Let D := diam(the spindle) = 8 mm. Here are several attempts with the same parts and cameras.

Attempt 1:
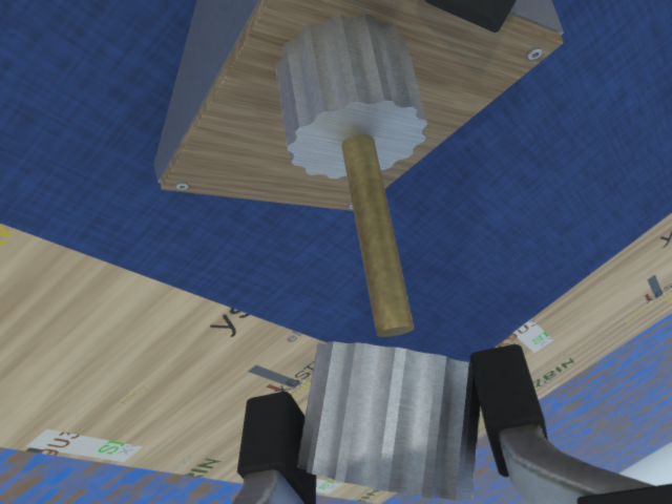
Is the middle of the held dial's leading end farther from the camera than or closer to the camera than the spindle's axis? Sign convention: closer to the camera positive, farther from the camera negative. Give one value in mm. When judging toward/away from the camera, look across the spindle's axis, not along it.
1
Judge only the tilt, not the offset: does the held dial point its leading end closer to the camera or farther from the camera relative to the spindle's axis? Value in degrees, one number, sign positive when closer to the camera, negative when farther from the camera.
2
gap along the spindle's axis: 6 mm

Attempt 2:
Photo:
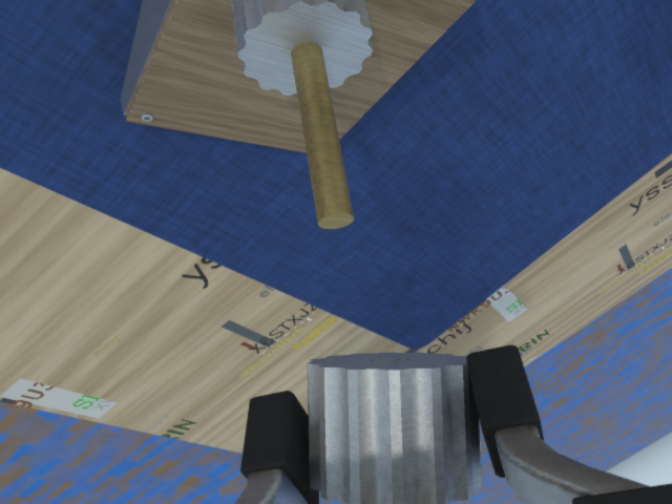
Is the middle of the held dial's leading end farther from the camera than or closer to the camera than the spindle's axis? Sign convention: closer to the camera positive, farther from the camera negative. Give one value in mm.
-1
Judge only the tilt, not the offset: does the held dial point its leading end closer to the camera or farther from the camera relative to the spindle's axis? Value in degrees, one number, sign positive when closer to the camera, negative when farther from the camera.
15
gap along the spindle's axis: 32 mm

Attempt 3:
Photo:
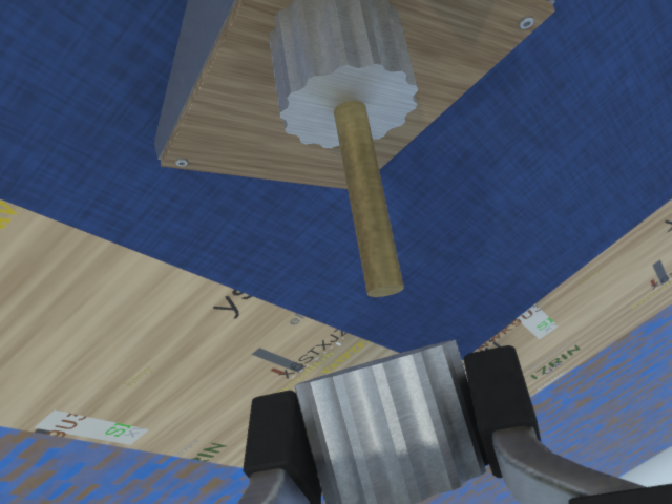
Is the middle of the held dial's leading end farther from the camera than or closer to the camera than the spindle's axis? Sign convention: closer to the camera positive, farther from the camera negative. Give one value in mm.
1
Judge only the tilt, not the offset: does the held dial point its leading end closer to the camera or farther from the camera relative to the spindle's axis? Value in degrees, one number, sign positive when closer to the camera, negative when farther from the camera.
11
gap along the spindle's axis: 15 mm
